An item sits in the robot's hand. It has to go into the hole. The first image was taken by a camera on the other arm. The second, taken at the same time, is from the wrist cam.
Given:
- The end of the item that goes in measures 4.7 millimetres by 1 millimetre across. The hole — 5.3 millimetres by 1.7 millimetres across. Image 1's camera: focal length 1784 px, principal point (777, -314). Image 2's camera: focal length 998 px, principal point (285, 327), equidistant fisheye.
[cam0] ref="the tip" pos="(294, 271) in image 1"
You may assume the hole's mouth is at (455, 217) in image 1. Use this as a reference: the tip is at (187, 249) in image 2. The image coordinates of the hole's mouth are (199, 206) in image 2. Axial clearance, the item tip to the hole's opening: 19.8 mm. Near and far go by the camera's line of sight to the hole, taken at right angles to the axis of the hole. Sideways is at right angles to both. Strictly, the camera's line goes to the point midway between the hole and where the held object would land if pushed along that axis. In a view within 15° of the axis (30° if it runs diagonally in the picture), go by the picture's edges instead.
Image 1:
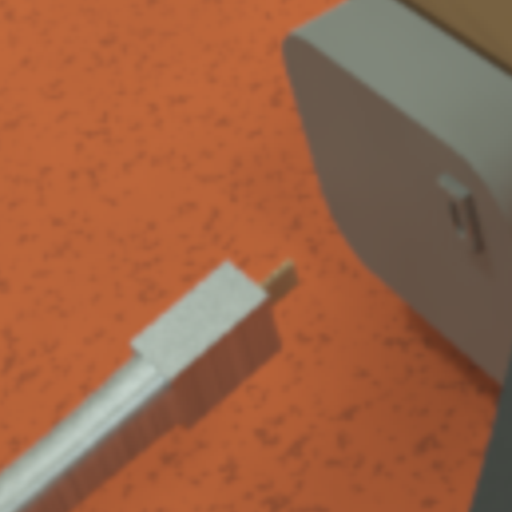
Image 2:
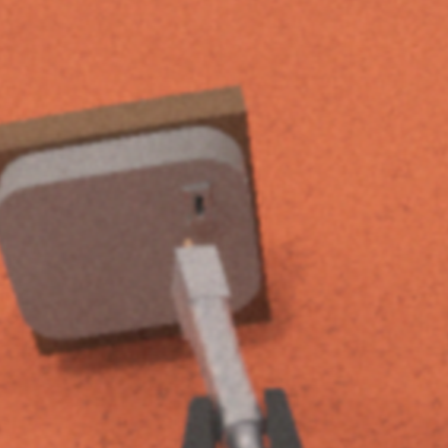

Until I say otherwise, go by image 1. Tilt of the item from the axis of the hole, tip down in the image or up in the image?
up

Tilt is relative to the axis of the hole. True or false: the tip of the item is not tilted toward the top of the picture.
False

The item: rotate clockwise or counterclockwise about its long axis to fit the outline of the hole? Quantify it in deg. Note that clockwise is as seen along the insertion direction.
Hard to tell from this view: probably between 18° clockwise and 18° counterclockwise. I'd look again from closer, or from another side.

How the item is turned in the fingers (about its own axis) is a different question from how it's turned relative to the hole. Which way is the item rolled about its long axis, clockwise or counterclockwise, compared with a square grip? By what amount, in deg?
Hard to tell from this view: somewhere between 42° clockwise and 6° clockwise. A closer look or another angle would help.
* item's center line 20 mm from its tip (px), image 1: (150, 394)
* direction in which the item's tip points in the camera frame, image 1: [0.62, -0.47, 0.63]
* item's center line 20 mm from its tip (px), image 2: (208, 321)
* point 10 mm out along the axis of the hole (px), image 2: (203, 234)
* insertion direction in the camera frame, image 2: [-0.14, -0.66, 0.74]
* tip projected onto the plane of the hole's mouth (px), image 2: (181, 191)
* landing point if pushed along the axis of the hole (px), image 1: (433, 179)
